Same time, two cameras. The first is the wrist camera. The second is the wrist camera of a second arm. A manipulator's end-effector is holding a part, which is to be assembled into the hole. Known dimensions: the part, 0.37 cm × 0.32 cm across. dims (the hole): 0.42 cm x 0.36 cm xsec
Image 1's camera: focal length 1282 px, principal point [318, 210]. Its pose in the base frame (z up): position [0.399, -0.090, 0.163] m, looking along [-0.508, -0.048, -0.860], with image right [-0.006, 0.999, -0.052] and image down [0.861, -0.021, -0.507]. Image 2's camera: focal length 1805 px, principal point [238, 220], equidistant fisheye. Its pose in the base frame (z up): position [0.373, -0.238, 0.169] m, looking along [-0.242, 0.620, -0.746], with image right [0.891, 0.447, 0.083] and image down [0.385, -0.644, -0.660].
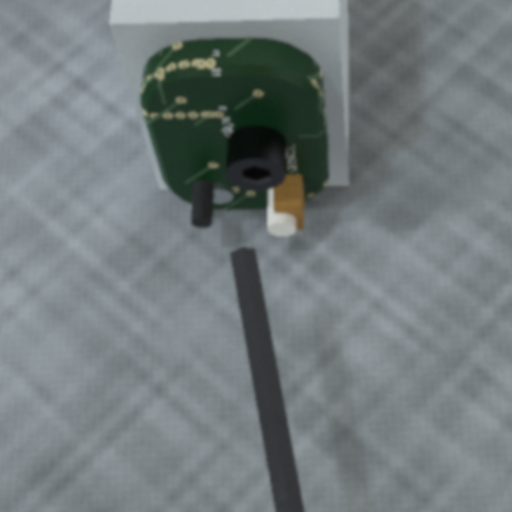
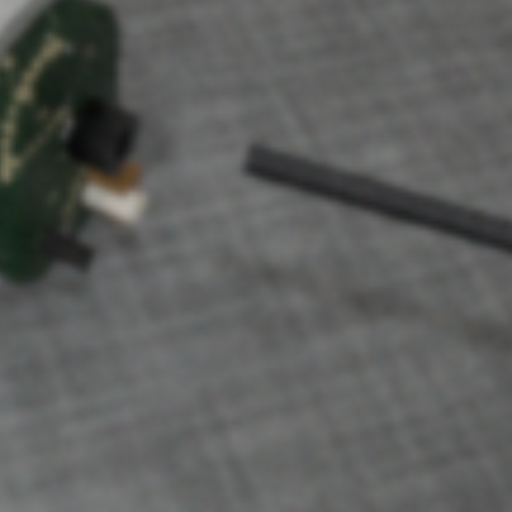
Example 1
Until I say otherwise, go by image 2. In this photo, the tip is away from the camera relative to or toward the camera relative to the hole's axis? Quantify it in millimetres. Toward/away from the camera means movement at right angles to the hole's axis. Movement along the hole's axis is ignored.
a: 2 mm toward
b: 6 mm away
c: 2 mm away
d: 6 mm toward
d

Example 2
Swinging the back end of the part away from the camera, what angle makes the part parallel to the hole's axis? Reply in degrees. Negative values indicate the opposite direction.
-9.2

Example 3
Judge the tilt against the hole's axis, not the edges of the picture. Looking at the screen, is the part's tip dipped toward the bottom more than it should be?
Yes

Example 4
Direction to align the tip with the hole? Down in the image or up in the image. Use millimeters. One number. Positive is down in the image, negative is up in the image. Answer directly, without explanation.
4

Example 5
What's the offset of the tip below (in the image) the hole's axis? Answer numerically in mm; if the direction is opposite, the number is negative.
-4
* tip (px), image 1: [242, 252]
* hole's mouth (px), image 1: [255, 175]
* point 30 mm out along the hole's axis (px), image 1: [248, 378]
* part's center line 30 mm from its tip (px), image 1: [284, 481]
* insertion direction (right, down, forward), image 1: [0.01, -0.86, 0.51]
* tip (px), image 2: [246, 158]
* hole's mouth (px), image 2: [123, 145]
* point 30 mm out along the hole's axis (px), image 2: [354, 245]
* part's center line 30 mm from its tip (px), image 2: [503, 235]
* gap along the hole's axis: 16 mm
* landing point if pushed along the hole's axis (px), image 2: [123, 106]
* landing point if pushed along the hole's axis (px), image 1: [247, 147]

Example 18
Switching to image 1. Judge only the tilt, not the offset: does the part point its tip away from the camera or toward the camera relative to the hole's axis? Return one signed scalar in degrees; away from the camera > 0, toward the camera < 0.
-1.3
